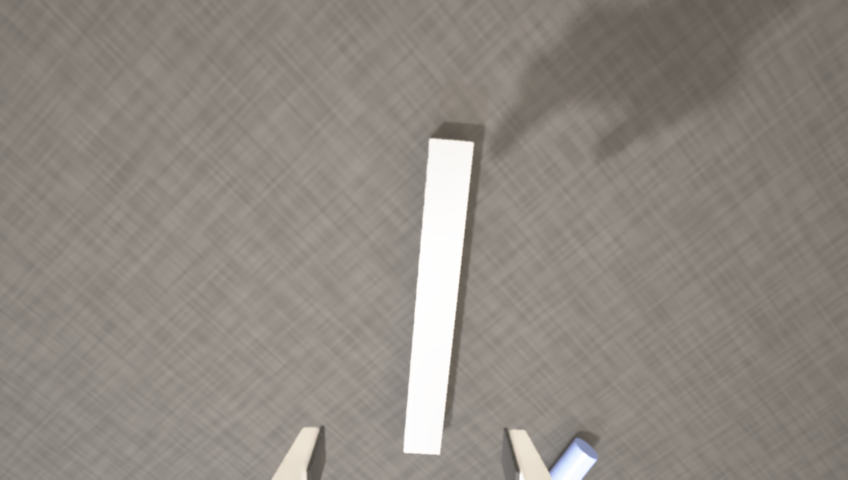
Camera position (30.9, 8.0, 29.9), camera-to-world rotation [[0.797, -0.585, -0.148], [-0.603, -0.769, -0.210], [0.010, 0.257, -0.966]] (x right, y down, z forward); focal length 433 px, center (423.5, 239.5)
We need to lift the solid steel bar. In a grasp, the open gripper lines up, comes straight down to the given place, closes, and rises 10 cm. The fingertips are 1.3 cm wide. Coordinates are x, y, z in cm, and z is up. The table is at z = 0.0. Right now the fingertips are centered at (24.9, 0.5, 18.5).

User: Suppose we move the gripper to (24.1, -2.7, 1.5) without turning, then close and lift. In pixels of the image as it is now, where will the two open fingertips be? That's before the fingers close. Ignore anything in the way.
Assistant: (395, 308) and (473, 309)

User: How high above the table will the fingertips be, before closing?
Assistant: 1.5 cm

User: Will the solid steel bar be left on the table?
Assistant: No
